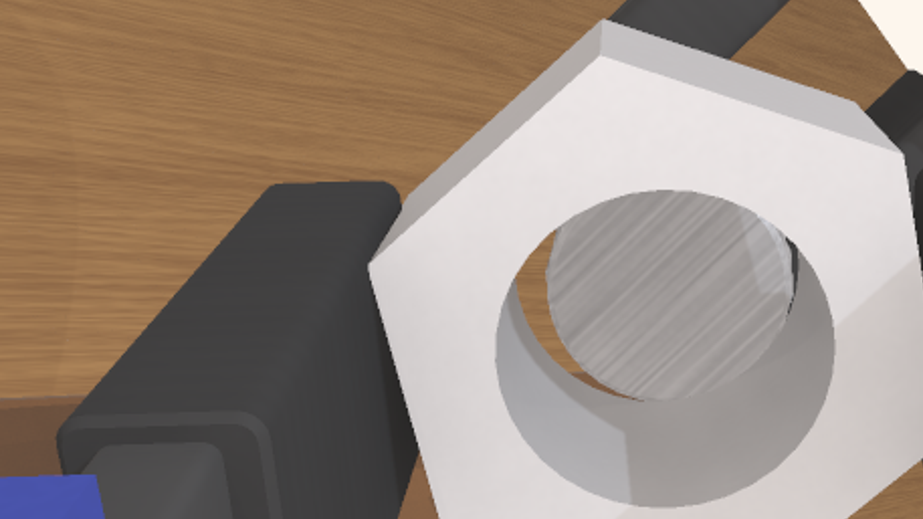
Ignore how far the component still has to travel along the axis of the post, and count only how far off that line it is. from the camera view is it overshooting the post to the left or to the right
to the left
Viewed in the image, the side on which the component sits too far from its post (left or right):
Left
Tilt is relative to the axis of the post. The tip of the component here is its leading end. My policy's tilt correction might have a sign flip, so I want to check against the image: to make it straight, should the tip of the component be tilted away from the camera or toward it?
The tip should be tilted away from the camera.
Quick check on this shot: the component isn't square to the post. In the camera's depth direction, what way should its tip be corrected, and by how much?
Away from the camera, 2°
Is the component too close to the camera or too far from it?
Too close
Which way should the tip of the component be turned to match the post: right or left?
Right
